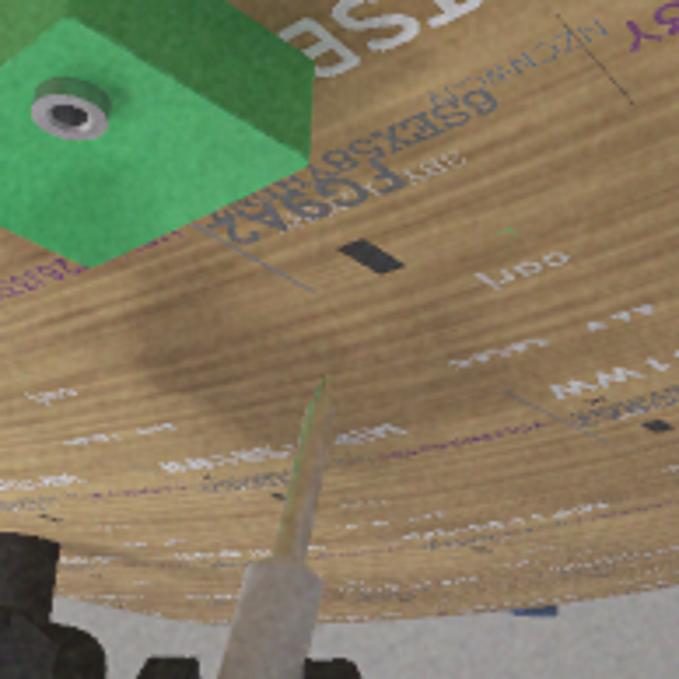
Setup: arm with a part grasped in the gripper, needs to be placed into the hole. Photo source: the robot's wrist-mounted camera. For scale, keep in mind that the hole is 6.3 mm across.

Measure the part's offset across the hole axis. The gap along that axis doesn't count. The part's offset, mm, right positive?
42.4 mm

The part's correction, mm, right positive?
-42.4 mm

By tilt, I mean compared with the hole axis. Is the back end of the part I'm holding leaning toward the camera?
Yes.

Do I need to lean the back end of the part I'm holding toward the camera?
No.

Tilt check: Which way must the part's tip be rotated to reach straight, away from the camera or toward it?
The tip must be rotated 11.3° toward the camera.

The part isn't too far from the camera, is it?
No, it isn't.

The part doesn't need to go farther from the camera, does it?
Yes, it does.

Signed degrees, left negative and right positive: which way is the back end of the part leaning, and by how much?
-9.9°

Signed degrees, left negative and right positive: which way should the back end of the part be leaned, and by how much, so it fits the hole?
+9.9°
